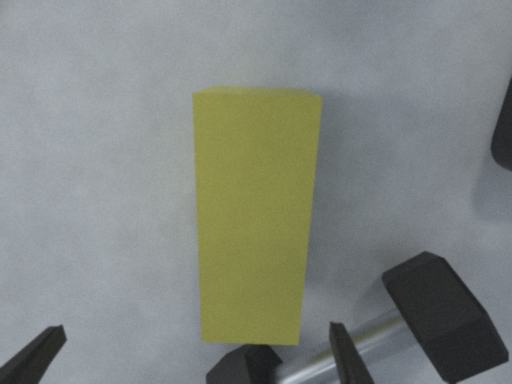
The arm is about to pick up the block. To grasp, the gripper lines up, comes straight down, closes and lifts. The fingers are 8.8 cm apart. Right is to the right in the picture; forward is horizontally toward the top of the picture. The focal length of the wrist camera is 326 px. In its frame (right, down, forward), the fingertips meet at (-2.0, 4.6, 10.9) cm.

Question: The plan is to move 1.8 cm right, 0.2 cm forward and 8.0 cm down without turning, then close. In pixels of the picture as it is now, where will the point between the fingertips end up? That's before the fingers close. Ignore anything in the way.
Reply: (254, 221)

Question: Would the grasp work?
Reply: Yes.

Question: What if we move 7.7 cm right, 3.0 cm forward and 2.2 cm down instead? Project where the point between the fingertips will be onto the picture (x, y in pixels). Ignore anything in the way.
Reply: (415, 222)

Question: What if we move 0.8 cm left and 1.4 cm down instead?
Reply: (182, 302)

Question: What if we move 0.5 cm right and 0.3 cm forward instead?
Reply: (211, 322)

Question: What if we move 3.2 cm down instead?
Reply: (210, 274)

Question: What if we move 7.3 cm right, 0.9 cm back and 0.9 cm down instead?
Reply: (401, 334)
